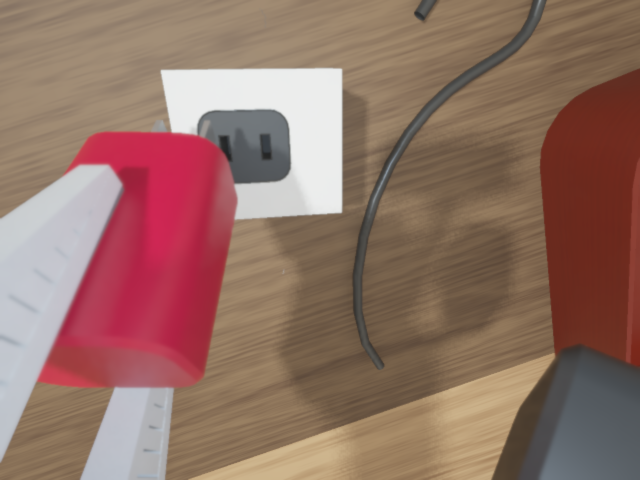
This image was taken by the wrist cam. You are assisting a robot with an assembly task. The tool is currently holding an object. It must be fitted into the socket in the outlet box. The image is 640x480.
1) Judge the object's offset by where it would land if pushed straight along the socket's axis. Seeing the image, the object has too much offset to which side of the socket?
The left
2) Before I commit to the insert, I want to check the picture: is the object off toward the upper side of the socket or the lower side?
It's off toward the upper side in the picture.
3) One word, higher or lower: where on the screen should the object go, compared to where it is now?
lower
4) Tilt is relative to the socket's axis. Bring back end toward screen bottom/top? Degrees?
Toward screen top, 33°
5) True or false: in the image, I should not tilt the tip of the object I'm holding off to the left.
False
